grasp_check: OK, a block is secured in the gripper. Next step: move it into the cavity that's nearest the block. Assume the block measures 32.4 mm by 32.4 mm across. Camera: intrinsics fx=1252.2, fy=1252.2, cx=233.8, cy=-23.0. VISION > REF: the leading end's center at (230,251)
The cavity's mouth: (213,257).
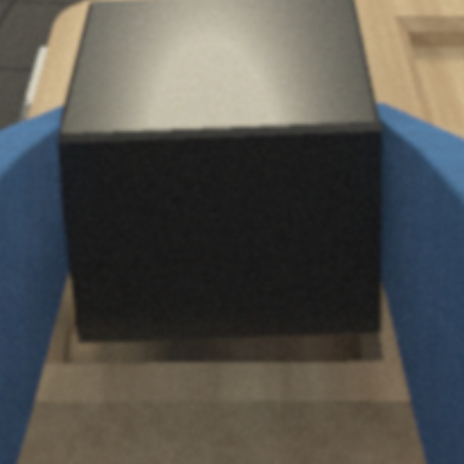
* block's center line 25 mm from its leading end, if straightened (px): (229,64)
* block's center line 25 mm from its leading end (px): (219,64)

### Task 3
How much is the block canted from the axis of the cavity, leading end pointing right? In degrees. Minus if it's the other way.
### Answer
3

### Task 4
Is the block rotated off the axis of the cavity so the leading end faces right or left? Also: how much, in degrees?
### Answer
right, 3°

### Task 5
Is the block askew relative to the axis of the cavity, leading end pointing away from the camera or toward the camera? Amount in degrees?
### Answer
0°
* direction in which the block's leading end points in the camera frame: [0.04, 0.91, 0.41]
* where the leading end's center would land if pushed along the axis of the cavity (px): (230,269)

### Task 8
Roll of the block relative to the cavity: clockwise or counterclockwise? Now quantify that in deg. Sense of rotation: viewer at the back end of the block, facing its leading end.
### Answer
0°

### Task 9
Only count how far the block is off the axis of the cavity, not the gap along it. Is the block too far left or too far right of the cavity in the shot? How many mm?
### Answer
Right, 2.0 mm

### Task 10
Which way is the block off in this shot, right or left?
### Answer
It's off to the right.
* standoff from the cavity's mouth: 0.27 cm
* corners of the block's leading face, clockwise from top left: (111,183), (349,174), (374,333), (85,343)

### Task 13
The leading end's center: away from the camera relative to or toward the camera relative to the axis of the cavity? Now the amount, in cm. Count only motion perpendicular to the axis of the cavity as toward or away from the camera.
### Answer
toward, 0.24 cm
